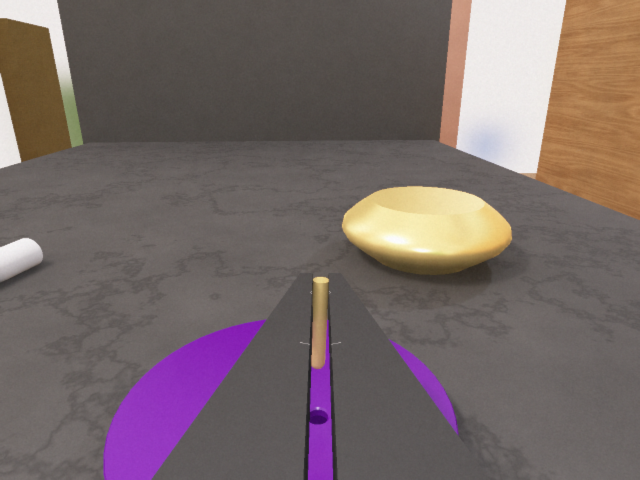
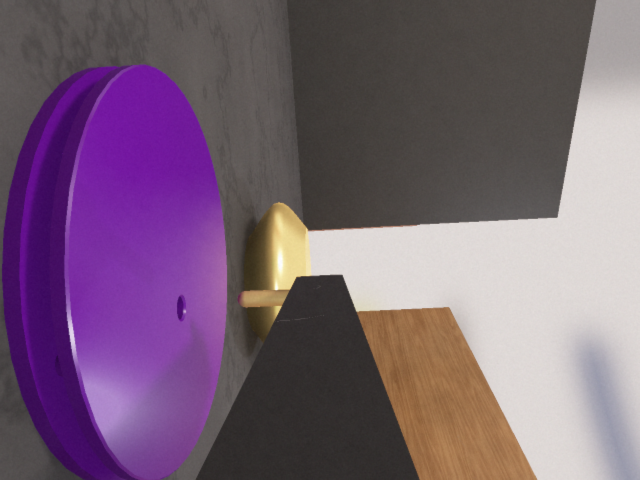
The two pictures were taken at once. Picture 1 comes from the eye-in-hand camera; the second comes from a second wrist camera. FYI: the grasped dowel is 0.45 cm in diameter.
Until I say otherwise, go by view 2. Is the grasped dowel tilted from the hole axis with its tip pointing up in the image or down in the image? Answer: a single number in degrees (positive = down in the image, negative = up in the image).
-1

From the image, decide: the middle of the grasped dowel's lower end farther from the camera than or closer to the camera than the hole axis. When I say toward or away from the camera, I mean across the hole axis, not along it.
farther

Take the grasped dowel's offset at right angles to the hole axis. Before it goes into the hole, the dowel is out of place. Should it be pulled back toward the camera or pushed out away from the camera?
Pulled back

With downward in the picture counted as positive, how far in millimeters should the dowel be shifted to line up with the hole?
+1.6 mm

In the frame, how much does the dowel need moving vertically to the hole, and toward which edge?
1.6 mm, toward the bottom edge

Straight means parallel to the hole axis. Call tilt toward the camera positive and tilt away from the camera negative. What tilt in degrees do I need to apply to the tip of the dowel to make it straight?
-4°

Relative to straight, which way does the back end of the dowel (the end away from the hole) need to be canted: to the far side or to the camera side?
Camera side
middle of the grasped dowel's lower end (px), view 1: (317, 367)
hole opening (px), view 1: (317, 415)
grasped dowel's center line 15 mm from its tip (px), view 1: (319, 322)
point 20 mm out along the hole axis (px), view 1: (317, 359)
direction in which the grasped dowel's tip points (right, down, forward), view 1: [-0.04, 0.96, 0.28]
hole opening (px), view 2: (181, 307)
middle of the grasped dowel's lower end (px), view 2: (237, 299)
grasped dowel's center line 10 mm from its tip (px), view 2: (273, 298)
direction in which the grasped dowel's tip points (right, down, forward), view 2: [-1.00, 0.03, -0.05]
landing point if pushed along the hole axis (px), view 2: (184, 301)
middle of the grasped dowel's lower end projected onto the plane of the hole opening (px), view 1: (317, 408)
